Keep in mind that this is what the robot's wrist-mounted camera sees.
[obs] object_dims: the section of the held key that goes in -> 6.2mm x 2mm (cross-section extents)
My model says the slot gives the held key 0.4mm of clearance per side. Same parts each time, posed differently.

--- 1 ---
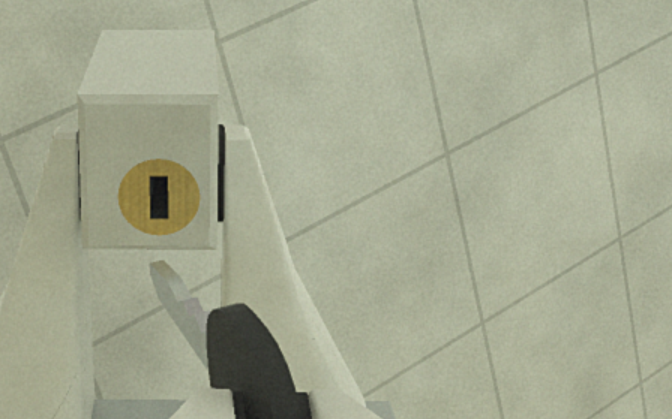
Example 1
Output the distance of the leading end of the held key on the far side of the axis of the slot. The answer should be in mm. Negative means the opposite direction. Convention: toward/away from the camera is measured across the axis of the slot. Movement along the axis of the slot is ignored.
4.5
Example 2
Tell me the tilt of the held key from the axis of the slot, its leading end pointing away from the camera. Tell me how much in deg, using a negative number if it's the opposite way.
-0.7
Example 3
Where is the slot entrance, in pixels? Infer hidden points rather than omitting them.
(159, 197)
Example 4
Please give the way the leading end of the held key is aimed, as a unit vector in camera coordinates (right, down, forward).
[-0.34, -0.34, 0.88]

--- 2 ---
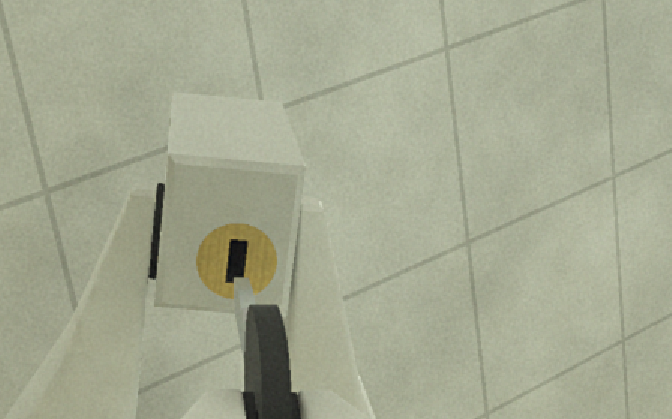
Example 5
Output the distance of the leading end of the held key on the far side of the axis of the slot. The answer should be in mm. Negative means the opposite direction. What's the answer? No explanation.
-1.3
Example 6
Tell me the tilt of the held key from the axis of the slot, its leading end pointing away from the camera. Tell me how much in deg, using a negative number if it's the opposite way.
-0.6
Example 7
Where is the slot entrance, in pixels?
(236, 261)
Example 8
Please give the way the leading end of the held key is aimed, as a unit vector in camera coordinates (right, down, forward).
[-0.04, -0.26, 0.96]

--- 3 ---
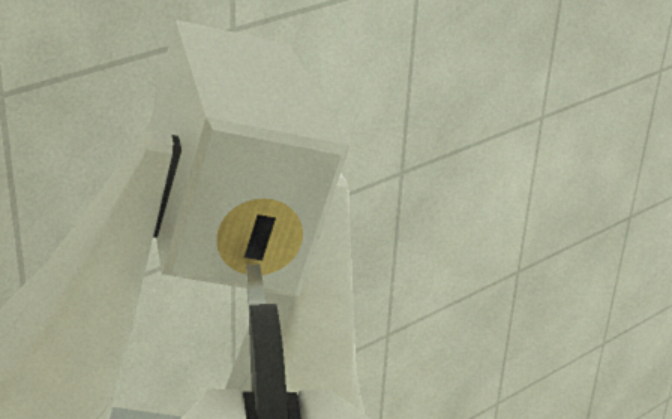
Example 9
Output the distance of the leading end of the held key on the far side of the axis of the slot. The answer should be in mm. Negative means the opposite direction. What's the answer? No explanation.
3.7
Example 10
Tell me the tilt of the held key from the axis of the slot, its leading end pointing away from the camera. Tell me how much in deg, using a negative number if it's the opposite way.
7.1
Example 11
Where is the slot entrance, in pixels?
(259, 237)
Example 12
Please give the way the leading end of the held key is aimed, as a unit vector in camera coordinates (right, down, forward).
[0.00, -0.32, 0.95]

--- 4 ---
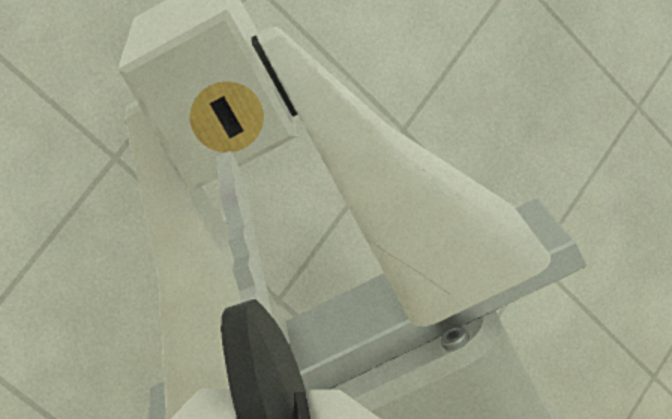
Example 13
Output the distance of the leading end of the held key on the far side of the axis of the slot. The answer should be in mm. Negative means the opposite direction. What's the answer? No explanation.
-6.1
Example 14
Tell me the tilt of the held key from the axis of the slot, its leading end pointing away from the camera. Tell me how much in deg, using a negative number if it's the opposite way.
-34.2
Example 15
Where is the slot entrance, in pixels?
(226, 117)
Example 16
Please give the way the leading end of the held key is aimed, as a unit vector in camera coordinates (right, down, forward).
[-0.13, -0.77, 0.62]

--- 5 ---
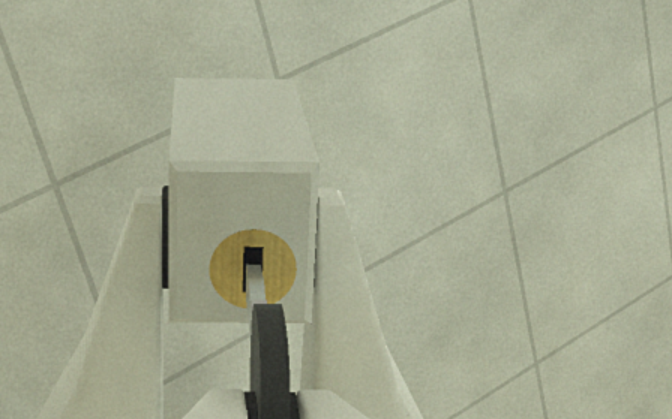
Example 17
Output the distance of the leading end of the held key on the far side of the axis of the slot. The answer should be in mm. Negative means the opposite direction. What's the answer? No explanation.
0.0
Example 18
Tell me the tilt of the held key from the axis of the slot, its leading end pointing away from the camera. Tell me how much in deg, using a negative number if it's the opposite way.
0.0
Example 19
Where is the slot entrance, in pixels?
(252, 269)
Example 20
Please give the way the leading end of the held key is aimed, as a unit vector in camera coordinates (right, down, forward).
[0.00, -0.32, 0.95]

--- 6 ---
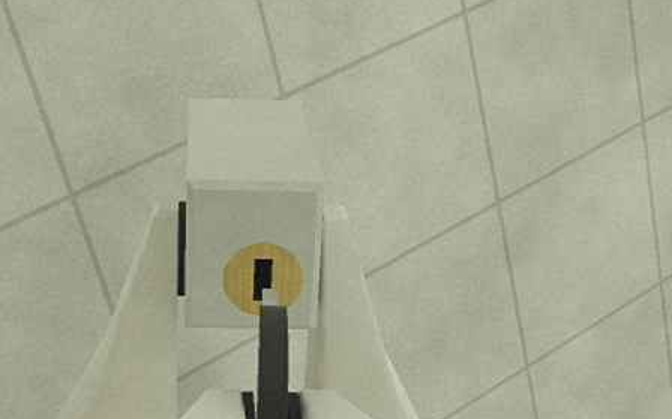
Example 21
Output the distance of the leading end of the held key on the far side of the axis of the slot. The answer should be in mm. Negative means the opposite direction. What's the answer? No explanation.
-3.3
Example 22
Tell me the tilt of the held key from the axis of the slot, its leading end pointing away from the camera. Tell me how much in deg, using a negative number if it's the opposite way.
6.5
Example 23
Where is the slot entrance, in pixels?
(262, 279)
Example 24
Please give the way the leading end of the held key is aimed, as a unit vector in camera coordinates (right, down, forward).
[0.07, -0.21, 0.97]

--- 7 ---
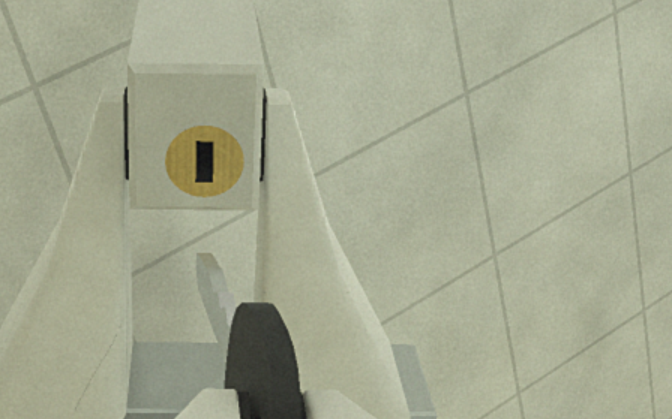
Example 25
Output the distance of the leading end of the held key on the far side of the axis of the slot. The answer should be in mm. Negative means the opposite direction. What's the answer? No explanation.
5.0
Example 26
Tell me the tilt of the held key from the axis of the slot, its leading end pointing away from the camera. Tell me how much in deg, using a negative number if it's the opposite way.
1.4
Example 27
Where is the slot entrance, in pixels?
(204, 161)
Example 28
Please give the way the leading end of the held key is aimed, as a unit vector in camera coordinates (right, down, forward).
[-0.17, -0.37, 0.91]

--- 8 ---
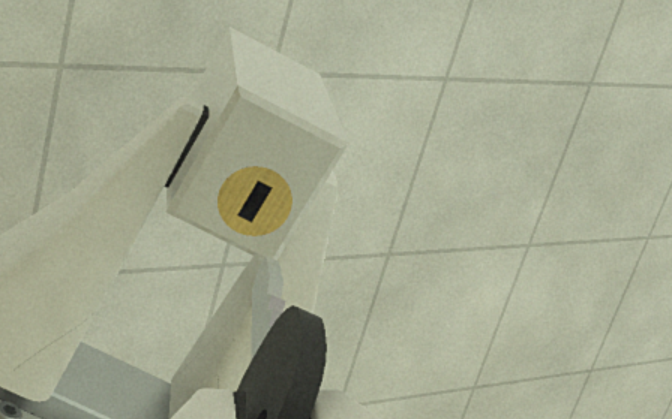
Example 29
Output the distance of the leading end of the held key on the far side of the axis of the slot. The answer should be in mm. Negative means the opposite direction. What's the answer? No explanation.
-1.1
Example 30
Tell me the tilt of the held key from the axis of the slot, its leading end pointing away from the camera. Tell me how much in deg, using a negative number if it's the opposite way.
-1.2
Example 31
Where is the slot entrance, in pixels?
(254, 201)
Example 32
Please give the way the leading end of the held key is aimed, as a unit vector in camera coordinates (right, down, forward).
[0.06, -0.34, 0.94]
